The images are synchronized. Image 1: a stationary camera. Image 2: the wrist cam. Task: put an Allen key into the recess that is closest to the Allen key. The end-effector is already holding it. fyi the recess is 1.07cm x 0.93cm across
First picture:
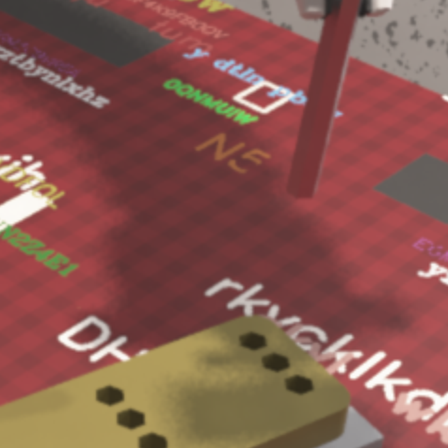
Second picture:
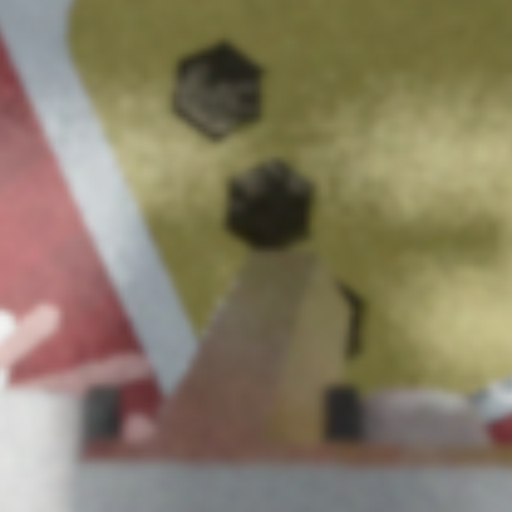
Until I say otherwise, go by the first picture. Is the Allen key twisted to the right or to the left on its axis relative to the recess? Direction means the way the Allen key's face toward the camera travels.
left
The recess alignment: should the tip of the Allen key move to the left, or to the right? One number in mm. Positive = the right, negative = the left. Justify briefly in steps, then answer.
Tip at [300, 192], recess at [275, 362]
Gap along the axis ≈ 70.0 mm
Pushed straight in, it lands at [276, 364]
Its miss has a component of 1.4 px to the right
Scale that way ≈ 2.98 px/mm
Offset = 1.4 / 2.98 = 0.5 mm
Answer: -0.5
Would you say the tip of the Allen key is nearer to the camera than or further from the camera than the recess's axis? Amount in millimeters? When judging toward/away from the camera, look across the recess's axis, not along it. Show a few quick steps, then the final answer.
Tip at [300, 192], recess at [275, 362]
Gap along the axis ≈ 70.0 mm
Pushed straight in, it lands at [276, 364]
Its miss has a component of 2.0 px nearer to the camera
Scale that way ≈ 1.88 px/mm
Offset = 2.0 / 1.88 = 1.1 mm
Answer: 1.1 mm nearer
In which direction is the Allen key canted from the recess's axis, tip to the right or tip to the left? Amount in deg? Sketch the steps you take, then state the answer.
Tip at [300, 192]
50 mm back along its center line: [334, 47]
If it were straight, that would be at [321, 45]
The difference has a component of 13.0 px to the right
At about 3.55 px/mm, that's 13.0 / 3.55 = 3.7 mm
Its rear end leans asin(3.7 / 50) = 4° that way, so its tip points to the left
Answer: 4° left
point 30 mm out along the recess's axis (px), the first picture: [285, 292]
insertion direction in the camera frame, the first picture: [0.00, 0.77, 0.64]
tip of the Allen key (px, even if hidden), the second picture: [284, 308]
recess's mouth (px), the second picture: [271, 208]
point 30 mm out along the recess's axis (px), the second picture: [276, 248]
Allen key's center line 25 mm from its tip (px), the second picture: [266, 360]
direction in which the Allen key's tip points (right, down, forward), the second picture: [0.07, -0.11, 0.99]
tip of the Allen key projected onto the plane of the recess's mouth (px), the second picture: [269, 196]
